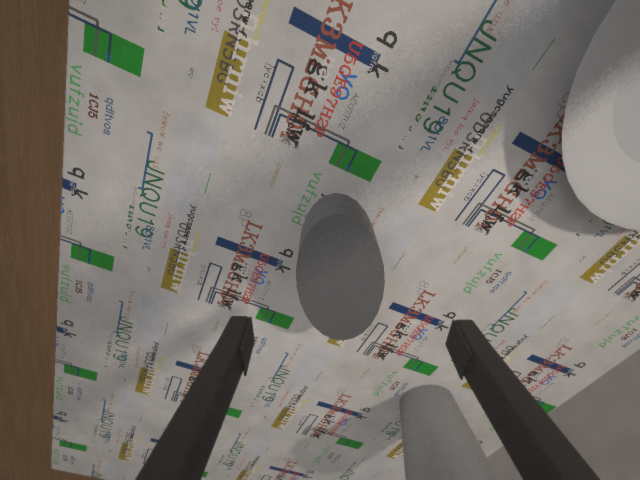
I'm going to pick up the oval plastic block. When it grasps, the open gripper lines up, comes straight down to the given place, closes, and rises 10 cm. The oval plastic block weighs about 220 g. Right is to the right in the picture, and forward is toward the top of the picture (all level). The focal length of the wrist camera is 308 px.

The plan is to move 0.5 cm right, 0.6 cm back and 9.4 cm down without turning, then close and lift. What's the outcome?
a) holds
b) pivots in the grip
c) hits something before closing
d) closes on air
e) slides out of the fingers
a

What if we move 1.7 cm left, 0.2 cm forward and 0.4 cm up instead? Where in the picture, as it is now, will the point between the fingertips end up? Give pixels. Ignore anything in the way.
(315, 333)

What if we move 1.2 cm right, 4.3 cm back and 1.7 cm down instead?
(365, 360)

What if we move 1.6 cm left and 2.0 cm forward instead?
(317, 298)

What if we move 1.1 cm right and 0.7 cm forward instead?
(375, 319)

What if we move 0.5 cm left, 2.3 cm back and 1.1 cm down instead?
(338, 344)

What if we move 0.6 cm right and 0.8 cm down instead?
(360, 319)

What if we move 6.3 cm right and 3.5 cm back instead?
(462, 378)
